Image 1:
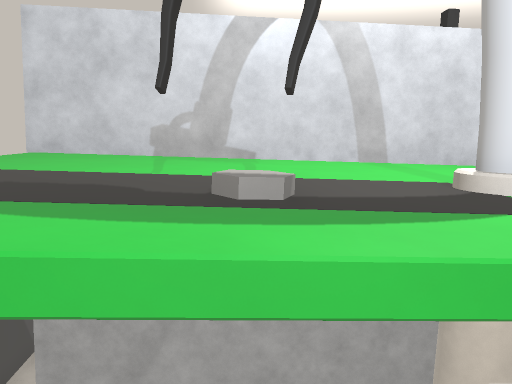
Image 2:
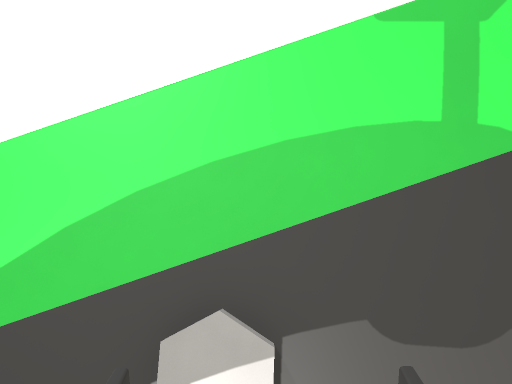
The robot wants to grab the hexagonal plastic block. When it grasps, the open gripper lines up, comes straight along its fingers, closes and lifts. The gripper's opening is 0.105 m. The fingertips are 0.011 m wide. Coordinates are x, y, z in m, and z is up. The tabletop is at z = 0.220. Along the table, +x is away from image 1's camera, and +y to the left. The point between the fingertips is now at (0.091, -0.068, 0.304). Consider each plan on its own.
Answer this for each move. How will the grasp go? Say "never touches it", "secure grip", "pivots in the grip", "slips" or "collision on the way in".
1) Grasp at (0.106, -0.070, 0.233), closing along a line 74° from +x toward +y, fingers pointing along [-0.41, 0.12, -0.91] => collision on the way in
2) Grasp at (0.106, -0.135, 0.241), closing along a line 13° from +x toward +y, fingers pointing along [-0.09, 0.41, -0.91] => never touches it
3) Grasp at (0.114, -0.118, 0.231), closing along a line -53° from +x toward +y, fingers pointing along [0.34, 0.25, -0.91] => collision on the way in
